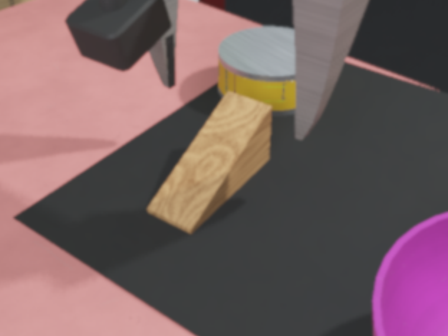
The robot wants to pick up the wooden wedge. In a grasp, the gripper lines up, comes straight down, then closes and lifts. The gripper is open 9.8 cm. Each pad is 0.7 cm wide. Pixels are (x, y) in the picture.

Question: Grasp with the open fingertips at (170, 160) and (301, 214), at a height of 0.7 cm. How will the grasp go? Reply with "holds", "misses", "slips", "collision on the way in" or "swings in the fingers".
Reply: holds
